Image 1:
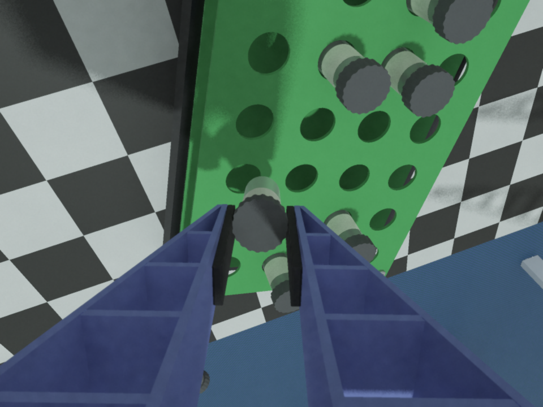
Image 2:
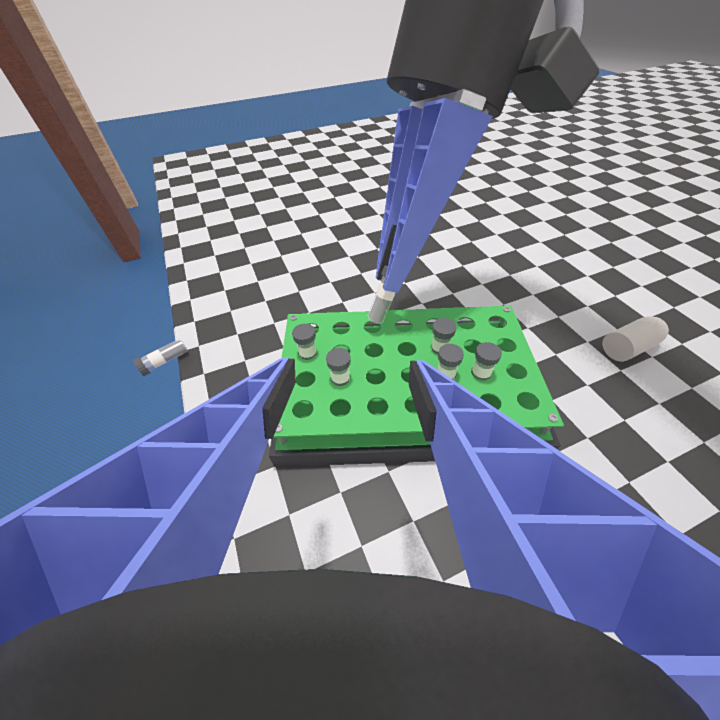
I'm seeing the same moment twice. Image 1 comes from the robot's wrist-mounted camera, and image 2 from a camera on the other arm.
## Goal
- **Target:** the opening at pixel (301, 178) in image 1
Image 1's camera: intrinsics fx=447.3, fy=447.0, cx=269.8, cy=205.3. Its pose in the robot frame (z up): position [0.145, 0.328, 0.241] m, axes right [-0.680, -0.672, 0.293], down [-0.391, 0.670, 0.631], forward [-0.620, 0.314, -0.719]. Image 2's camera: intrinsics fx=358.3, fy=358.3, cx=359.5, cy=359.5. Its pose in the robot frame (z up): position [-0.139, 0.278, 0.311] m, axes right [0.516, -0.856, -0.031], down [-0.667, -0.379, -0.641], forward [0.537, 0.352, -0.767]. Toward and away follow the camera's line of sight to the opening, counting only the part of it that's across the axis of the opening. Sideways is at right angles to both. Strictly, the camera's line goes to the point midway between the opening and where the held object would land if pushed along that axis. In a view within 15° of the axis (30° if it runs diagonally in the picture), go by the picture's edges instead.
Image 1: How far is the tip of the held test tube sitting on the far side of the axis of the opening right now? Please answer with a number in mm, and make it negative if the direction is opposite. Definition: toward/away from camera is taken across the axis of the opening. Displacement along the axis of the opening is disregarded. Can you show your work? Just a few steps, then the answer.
Image 1: tip at (262, 192), opening at (301, 178)
Image 2: tip at (374, 320), opening at (374, 350)
Let g be the gap along the axis, d the offset away from image 1's camera, and s the offset to the right in image 1
s ≈ -16.8 mm
In image 1 it looks -3.0 mm out along the axis: 0.68 g + 0.73 d + 0.05 s = -3.0
In image 2 it looks 23.7 mm out along the axis: 0.66 g - 0.45 d - 0.6 s = 23.7
Solving: g = 11.4 mm, d = -13.6 mm
Answer: -13.6

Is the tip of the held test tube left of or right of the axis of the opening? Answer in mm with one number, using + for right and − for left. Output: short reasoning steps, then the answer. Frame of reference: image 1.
Tip at (262, 192), opening at (301, 178)
Gap along the axis ≈ 11.3 mm
Pushed straight in, it lands at (254, 175)
Its miss has a component of 40.5 px left
Scale that way ≈ 2.4 px/mm
Offset = 40.5 / 2.4 = 16.9 mm
Answer: -16.9

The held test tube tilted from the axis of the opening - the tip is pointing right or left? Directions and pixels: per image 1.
right

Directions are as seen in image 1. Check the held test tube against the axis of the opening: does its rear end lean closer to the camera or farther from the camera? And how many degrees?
closer, 30°

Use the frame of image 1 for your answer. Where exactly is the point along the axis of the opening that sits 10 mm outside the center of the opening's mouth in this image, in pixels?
(310, 193)

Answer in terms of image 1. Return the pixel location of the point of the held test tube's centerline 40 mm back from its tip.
(260, 223)

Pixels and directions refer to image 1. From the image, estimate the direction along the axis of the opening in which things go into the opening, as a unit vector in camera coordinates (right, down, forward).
[-0.29, -0.63, 0.72]

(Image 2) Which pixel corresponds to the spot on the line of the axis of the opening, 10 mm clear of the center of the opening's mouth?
(373, 341)

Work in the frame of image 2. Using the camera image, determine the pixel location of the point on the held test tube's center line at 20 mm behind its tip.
(383, 297)

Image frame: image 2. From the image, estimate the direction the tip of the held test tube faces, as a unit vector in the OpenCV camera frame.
[-0.34, 0.83, 0.44]

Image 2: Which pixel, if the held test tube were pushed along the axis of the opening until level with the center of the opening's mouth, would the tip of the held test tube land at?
(374, 330)
